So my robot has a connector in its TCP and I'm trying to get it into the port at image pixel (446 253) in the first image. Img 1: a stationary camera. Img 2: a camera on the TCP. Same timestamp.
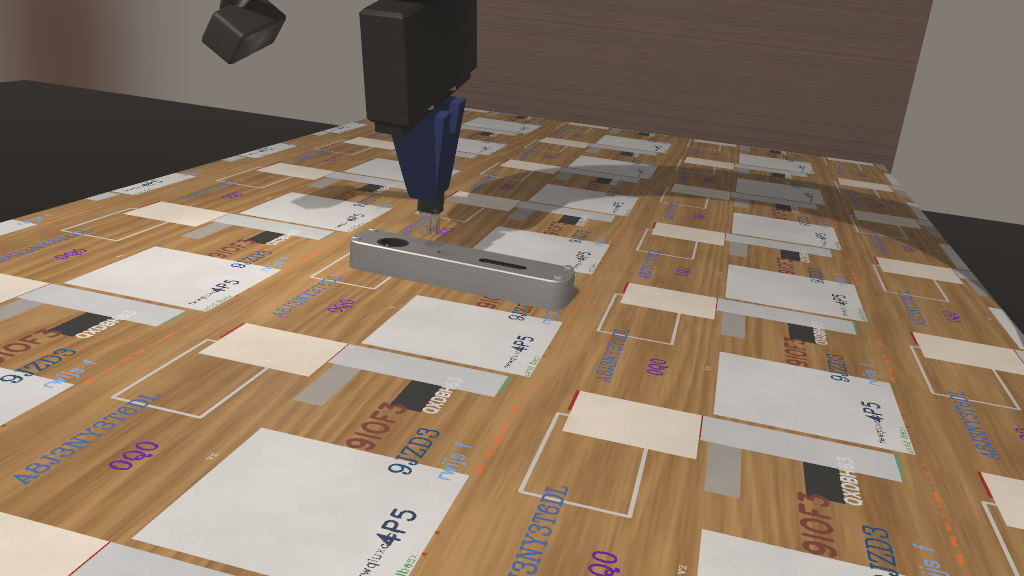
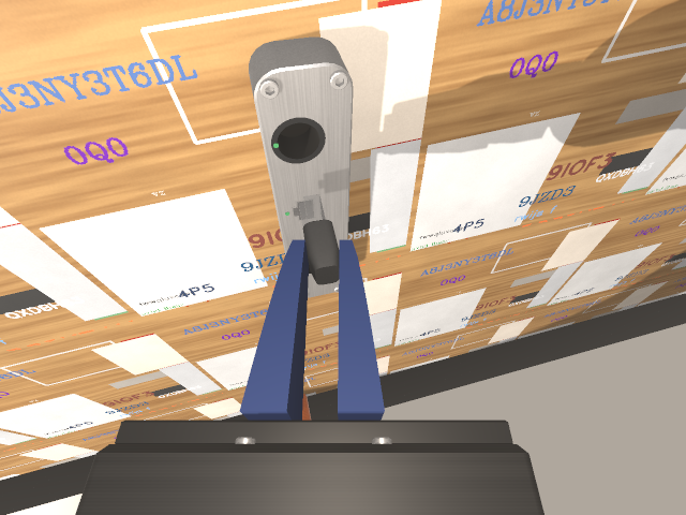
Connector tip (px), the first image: (429, 233)
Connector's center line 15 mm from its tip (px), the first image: (430, 210)
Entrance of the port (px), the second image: (305, 210)
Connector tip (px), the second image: (312, 204)
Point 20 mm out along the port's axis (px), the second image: (314, 244)
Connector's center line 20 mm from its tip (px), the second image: (320, 242)
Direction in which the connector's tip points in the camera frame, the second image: [-0.20, -0.80, 0.56]
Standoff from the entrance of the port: 10.1 mm
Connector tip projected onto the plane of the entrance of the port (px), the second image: (307, 187)
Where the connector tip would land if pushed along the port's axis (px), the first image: (428, 248)
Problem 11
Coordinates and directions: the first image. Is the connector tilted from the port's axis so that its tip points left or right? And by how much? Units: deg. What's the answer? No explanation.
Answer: Right, 1 degree
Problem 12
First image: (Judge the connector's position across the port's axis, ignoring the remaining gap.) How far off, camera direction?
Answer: 6.8 mm too far from the camera.
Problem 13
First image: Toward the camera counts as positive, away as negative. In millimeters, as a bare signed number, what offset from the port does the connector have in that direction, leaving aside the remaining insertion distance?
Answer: -6.8
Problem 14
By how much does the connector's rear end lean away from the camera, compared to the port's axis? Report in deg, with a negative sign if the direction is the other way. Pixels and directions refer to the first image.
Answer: -2
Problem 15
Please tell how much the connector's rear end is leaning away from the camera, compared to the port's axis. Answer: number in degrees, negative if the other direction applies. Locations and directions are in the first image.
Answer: -2
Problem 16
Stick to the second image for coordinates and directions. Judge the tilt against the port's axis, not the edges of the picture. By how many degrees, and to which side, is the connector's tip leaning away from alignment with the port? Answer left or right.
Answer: 2 degrees, right
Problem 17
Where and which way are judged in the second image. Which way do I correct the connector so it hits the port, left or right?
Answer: left
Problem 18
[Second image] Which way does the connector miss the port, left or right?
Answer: right
